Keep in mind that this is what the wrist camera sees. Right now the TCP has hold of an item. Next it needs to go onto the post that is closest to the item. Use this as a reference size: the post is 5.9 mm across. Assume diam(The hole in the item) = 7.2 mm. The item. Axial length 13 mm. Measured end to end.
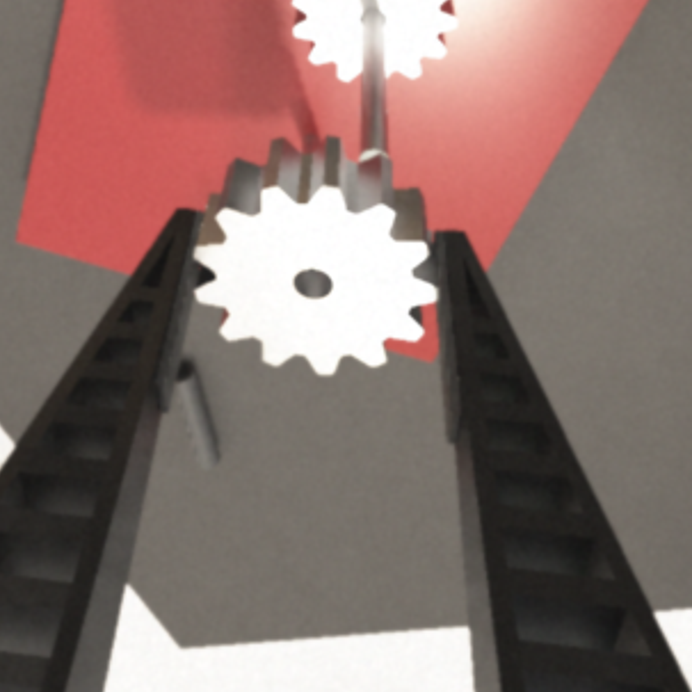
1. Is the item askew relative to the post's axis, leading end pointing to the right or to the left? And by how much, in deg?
0 degrees
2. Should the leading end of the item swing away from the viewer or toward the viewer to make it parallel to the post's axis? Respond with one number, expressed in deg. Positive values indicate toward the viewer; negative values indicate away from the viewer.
4
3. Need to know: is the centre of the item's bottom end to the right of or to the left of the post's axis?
Left
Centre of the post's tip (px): (374, 161)
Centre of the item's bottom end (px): (317, 227)
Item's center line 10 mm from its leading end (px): (314, 270)
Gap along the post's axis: 17.6 mm
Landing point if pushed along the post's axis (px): (322, 158)
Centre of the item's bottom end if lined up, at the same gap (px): (374, 231)
